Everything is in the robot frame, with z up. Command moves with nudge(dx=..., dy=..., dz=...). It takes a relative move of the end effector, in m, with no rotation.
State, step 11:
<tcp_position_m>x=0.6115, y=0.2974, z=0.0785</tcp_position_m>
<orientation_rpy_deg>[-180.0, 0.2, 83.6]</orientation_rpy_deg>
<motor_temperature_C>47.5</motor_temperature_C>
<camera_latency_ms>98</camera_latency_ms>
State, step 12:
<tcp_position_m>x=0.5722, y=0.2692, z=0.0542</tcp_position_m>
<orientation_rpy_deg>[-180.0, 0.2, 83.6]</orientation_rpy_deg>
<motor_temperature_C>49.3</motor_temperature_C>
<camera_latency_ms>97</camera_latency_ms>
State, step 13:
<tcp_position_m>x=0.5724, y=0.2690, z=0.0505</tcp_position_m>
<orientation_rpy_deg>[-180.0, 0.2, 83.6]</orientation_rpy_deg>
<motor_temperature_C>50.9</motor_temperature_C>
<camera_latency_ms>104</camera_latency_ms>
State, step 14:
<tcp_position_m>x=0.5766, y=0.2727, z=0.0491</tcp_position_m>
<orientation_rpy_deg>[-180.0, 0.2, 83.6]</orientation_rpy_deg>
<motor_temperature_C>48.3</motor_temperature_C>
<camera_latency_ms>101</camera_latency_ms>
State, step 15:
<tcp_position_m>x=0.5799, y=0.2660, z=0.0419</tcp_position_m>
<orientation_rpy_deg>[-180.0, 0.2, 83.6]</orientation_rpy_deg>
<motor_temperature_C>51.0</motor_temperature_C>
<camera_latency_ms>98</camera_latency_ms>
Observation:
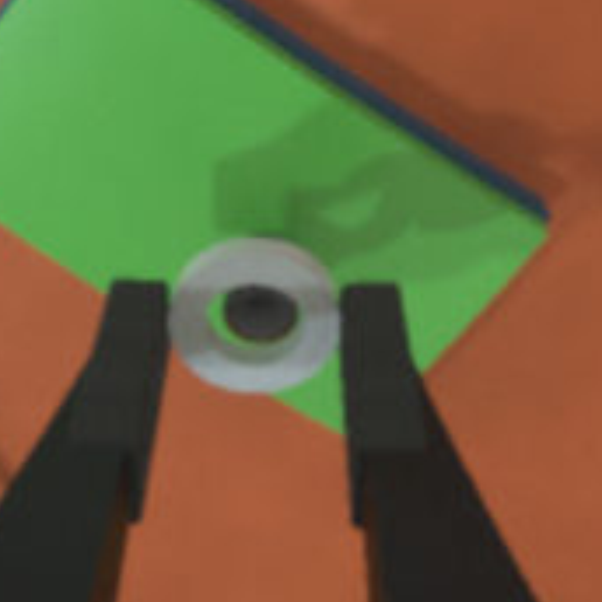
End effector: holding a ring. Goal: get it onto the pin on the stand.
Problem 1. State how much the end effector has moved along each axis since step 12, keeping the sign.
x=0.0077, y=-0.0032, z=-0.0123
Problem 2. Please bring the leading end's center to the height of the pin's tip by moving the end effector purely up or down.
nudge(dx=0.0000, dy=0.0000, dz=-0.0084)
